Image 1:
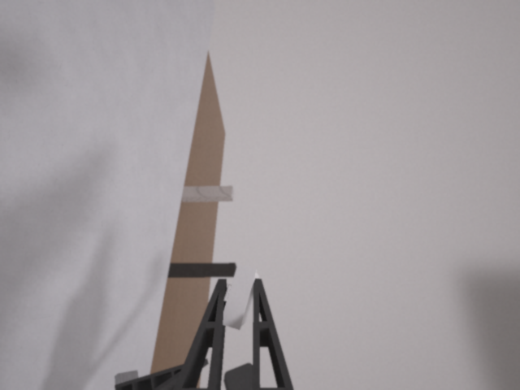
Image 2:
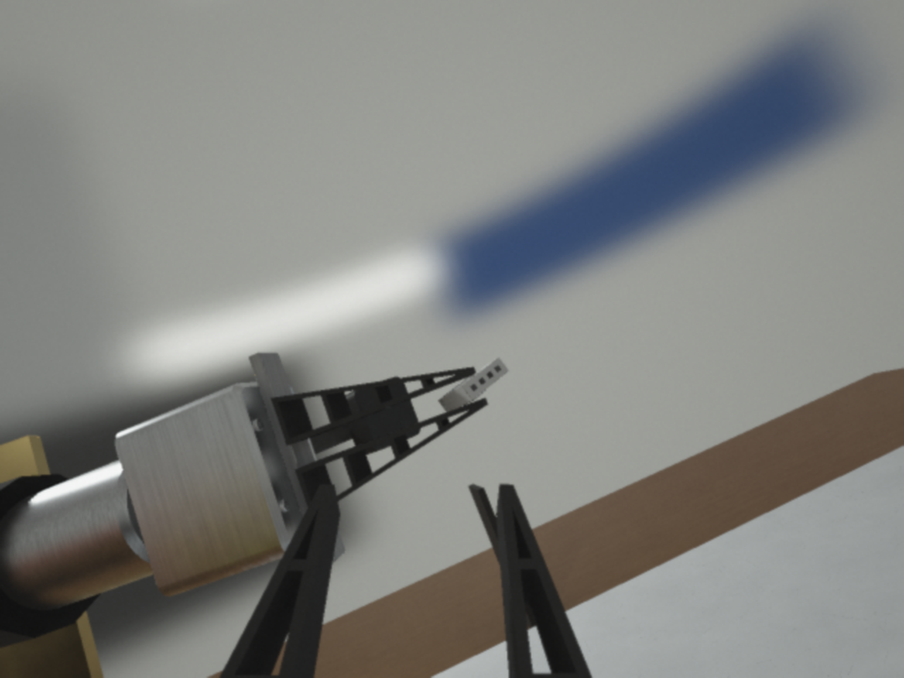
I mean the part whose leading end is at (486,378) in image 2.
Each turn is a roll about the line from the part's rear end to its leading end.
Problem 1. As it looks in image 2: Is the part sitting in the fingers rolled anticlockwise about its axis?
Yes
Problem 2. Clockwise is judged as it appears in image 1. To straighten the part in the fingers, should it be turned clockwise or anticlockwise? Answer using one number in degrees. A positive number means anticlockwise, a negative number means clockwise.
16
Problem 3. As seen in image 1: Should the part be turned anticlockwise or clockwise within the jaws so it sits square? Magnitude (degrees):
16° anticlockwise
